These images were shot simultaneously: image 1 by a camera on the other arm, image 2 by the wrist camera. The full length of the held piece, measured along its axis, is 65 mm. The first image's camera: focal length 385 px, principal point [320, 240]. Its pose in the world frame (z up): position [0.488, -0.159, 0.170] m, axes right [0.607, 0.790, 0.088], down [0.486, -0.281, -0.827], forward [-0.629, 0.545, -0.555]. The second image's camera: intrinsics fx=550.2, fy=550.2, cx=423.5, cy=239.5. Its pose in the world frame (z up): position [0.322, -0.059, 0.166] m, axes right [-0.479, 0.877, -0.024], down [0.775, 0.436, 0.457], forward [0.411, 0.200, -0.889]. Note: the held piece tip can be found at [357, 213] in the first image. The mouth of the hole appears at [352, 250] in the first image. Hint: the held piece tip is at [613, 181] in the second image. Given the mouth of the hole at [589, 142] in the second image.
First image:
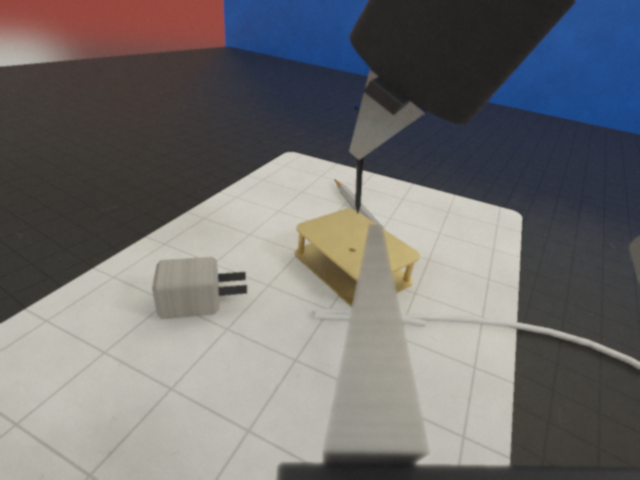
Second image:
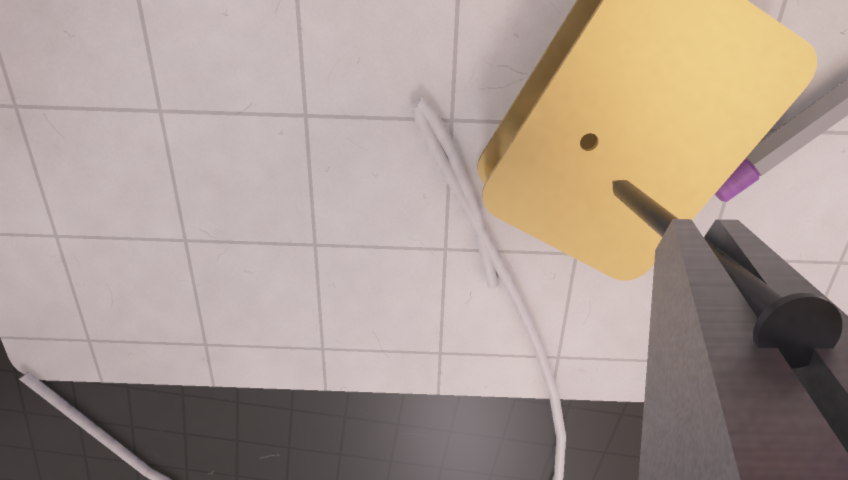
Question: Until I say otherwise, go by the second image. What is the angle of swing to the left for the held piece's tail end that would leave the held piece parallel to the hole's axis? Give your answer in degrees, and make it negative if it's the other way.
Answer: 1

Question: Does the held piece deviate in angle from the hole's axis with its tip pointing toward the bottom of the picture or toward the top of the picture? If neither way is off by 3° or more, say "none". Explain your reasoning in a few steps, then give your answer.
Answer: Tip at [613, 181]
50 mm back along its center line: [728, 275]
If it were straight, that would be at [714, 312]
The difference has a component of 36.8 px toward the top of the picture
At about 6.42 px/mm, that's 36.8 / 6.42 = 5.7 mm
Its tail end leans asin(5.7 / 50) = 7° that way, so its tip points toward the bottom of the picture
So: Down
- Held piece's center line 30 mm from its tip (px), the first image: [359, 168]
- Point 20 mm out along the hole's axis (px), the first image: [356, 224]
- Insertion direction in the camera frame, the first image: [-0.09, 0.83, 0.55]
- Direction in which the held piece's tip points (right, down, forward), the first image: [0.01, 0.86, 0.51]
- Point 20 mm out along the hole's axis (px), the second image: [609, 167]
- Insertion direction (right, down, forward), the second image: [0.02, -0.46, 0.89]
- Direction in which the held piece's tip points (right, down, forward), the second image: [0.01, -0.35, 0.94]
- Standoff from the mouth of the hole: 29.0 mm
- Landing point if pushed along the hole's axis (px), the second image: [582, 142]
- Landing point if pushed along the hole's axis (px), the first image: [351, 251]

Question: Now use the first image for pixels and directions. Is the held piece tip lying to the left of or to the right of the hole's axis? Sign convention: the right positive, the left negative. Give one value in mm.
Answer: -0.4

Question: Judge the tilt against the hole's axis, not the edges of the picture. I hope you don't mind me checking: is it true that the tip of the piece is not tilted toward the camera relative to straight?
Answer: No
